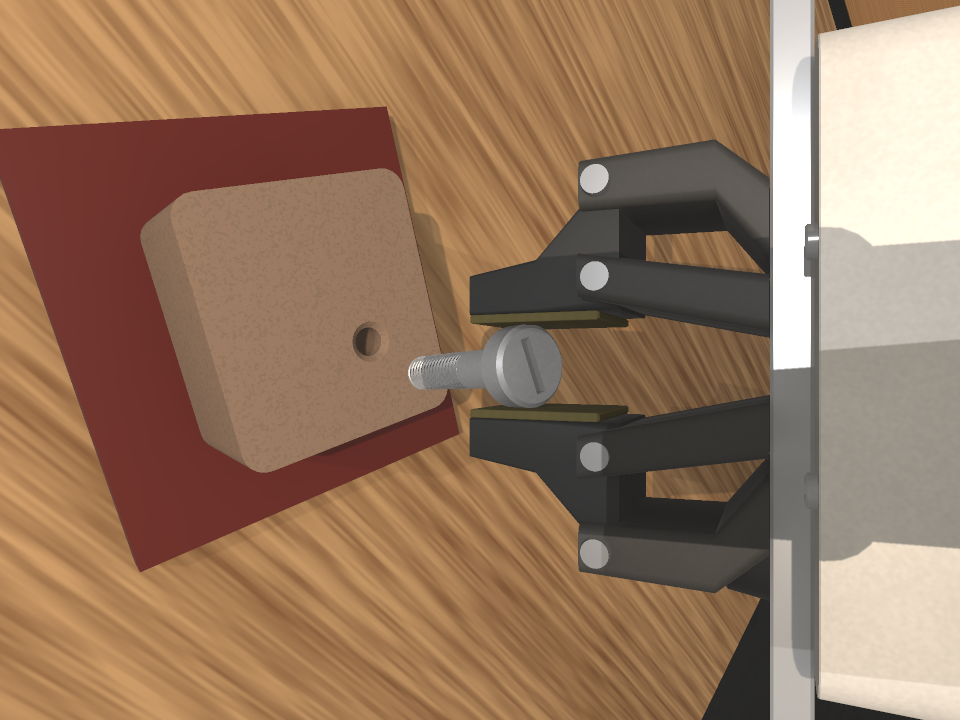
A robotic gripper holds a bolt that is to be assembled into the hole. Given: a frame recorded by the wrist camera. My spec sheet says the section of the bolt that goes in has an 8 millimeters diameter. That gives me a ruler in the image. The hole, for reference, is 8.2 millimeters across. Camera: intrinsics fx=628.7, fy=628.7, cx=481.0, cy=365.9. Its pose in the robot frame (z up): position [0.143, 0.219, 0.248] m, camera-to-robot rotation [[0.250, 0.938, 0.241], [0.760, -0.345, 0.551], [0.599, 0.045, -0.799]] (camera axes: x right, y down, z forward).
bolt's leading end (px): (422, 373)
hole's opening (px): (371, 341)
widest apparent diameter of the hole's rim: 29 px
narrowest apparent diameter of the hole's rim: 26 px
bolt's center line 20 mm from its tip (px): (468, 369)
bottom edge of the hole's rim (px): (370, 356)
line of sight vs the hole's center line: 27°
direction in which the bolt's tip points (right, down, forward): [-0.56, 0.04, 0.83]
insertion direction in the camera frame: [-0.60, -0.05, 0.80]
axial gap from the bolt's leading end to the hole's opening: 37.9 mm
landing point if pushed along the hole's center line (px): (351, 365)

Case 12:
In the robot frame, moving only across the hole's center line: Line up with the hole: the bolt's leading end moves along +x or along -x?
-x

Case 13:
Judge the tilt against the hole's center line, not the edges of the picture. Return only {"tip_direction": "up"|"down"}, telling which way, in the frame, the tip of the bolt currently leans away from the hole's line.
{"tip_direction": "down"}

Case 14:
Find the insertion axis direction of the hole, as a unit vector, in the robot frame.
[0.00, 0.00, -1.00]

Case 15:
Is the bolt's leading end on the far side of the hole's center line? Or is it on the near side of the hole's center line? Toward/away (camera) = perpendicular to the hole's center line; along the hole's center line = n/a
near side

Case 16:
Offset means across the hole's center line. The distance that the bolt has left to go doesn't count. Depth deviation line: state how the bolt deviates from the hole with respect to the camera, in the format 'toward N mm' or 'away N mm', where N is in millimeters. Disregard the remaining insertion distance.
toward 5.6 mm

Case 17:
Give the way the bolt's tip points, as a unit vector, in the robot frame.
[0.10, 0.02, -1.00]

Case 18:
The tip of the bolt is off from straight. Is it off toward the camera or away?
away

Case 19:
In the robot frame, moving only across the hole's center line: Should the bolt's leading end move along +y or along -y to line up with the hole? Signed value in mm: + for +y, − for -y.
7.9
